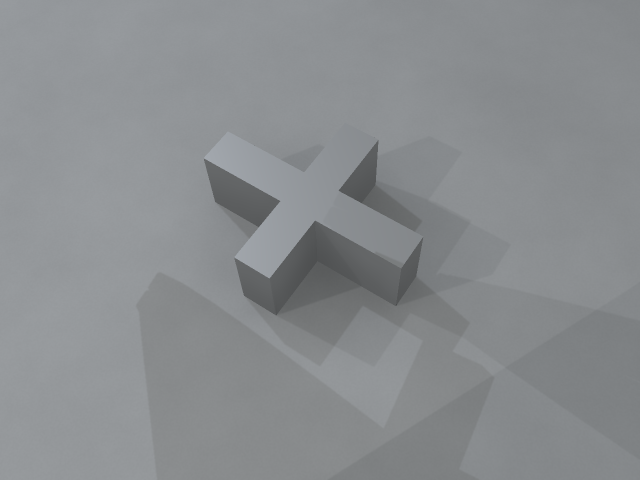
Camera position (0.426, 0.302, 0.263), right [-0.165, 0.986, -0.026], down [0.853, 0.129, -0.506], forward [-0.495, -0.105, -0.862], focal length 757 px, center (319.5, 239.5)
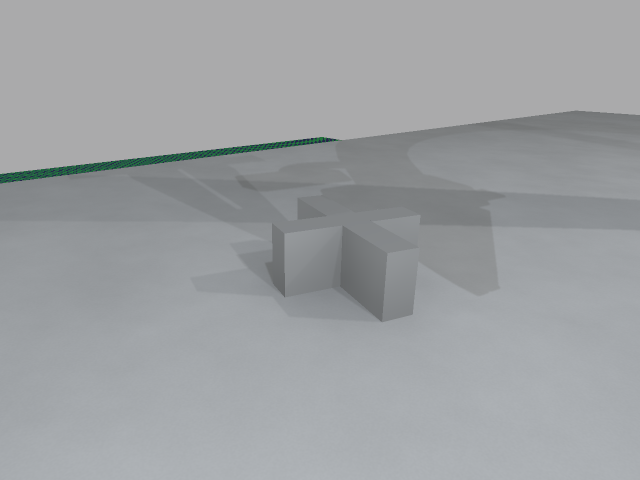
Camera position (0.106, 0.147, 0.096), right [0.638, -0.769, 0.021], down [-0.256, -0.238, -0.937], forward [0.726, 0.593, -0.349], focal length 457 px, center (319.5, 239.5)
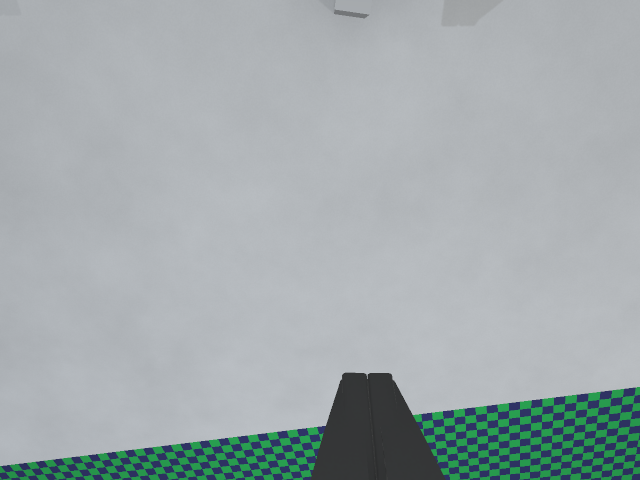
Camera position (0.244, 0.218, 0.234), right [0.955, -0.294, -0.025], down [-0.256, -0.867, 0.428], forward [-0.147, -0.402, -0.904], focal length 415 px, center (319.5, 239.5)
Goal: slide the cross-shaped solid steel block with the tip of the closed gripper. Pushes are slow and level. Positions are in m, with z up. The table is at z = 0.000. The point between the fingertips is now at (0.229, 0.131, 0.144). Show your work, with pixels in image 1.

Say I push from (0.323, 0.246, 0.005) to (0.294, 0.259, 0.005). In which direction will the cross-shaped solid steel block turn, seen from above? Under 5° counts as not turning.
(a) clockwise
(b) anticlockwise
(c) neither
Center of mass: (311, 217)
Path: (234, 336) to (284, 272)
Looking along the push, its line passes 0.001 m right of the center of mass.
That leaves almost no lever to turn it.
Answer: c
